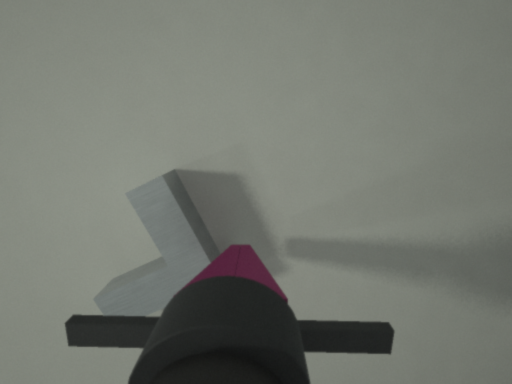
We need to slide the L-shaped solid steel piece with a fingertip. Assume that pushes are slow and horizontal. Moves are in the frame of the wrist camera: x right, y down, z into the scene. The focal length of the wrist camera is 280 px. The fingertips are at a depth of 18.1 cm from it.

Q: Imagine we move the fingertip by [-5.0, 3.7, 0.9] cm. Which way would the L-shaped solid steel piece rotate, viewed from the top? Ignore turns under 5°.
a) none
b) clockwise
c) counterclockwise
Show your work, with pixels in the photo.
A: The push goes from [240, 254] to [167, 305].
In the photo, it goes mostly left.
The center of mass is at [166, 256]. Projected to the push's height, it's at [163, 261].
The push's line passes below the center of mass.
Pushing left, below the center of mass, turns it clockwise.
Answer: b
